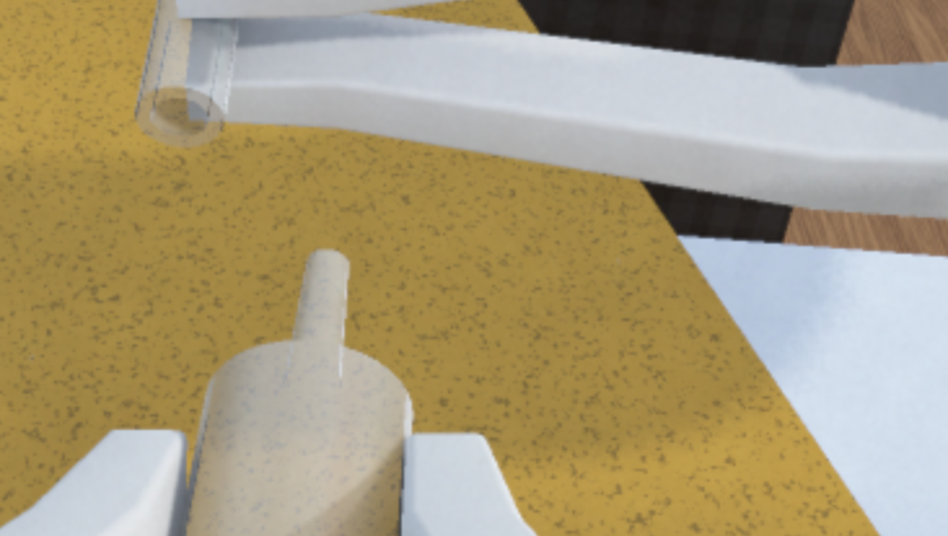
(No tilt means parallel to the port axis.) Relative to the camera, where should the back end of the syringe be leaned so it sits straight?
Away from the camera
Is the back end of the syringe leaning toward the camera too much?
Yes
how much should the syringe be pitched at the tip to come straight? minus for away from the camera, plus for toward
+6°
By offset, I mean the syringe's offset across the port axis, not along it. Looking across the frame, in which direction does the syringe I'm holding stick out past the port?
To the right.
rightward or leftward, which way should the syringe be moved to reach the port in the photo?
leftward
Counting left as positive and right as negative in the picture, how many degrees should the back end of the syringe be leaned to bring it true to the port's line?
-3°
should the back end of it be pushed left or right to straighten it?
right
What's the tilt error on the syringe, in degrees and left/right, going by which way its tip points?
3° right
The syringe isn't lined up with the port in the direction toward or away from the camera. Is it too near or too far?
Too near
